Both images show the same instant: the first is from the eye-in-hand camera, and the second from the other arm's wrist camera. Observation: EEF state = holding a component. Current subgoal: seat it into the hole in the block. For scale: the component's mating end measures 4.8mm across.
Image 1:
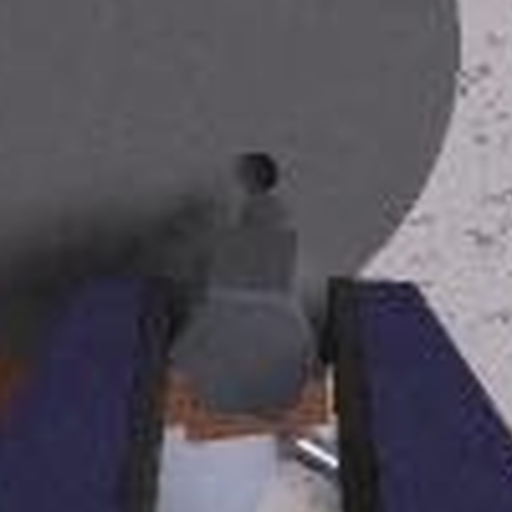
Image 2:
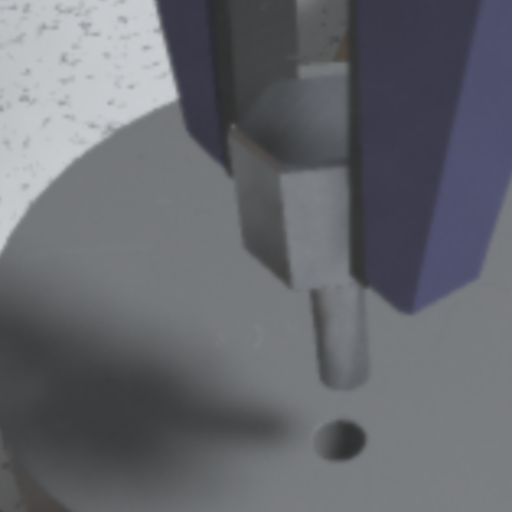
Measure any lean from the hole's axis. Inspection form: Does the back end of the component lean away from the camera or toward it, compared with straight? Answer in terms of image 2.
The back end leans 4° away from the camera.
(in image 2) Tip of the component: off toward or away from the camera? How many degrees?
Toward, 4°
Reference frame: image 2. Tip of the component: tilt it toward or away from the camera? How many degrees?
Away, 4°
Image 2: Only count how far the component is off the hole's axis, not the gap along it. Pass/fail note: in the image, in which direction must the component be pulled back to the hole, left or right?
Left
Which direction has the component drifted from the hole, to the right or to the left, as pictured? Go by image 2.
It has drifted to the right.
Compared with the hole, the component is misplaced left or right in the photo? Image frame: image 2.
Right
